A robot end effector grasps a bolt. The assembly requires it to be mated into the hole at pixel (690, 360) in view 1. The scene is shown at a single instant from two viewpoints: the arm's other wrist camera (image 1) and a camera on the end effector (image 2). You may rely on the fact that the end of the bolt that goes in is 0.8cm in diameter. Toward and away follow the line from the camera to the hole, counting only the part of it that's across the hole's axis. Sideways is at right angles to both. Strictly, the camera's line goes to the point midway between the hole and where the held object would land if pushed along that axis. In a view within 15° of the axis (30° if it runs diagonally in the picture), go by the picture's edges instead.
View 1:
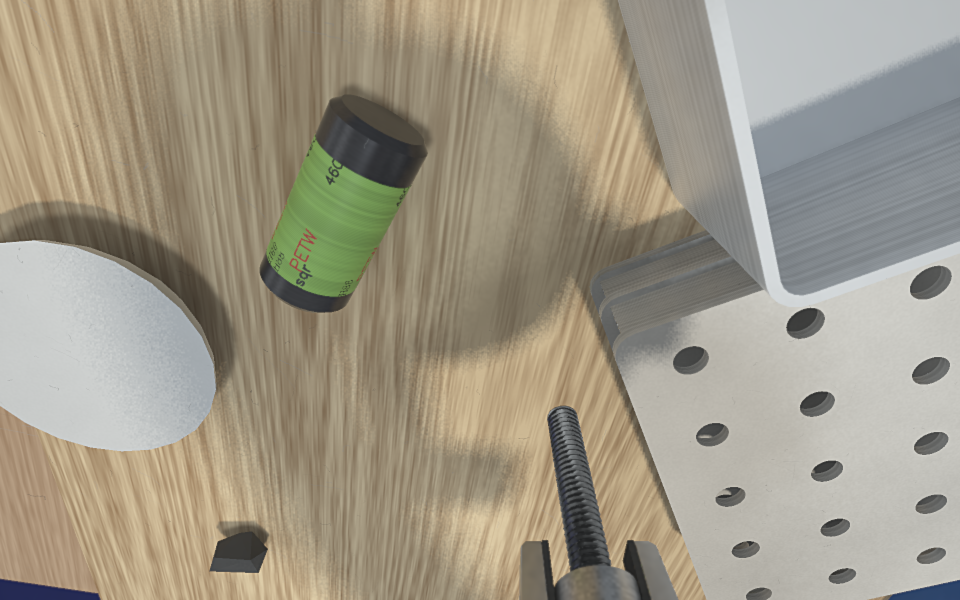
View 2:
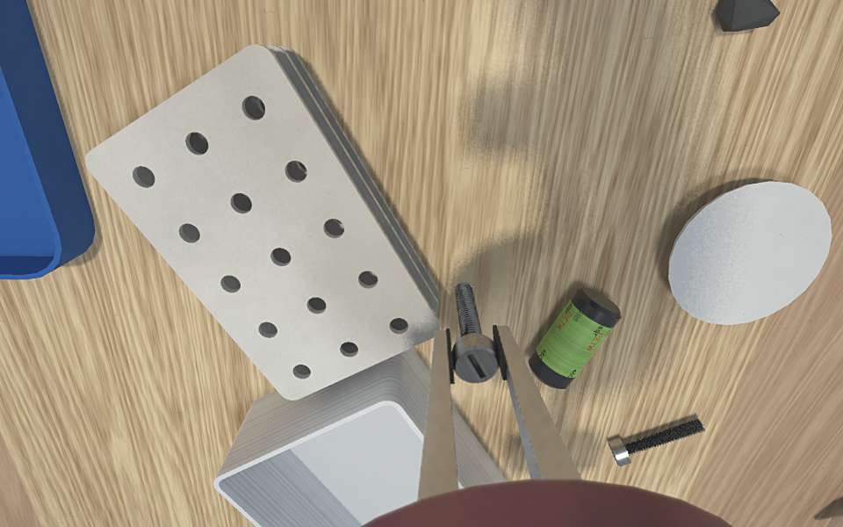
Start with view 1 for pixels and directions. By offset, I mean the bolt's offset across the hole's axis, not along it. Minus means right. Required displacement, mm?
-34 mm
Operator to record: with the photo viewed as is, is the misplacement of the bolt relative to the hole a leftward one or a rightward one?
Leftward
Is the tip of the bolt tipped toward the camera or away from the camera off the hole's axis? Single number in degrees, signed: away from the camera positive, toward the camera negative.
0
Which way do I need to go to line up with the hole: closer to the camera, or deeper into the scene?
Closer to the camera.
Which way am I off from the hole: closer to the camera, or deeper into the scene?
Deeper into the scene.
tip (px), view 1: (562, 416)
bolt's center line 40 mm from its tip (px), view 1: (589, 562)
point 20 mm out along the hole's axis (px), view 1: (723, 418)
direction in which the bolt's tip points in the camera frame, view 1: [0.00, -0.50, 0.86]
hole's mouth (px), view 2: (398, 326)
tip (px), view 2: (463, 289)
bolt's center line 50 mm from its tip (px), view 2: (475, 360)
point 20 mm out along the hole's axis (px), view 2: (396, 352)
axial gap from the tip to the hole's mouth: 1 mm
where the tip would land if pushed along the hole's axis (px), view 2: (463, 288)
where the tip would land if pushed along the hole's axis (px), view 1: (561, 412)
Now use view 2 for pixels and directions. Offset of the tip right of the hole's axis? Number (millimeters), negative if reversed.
29
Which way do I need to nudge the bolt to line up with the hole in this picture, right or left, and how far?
Left, 29 mm
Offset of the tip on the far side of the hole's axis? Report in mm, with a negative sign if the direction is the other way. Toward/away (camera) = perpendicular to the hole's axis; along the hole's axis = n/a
-18
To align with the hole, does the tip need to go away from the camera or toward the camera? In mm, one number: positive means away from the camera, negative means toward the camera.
18
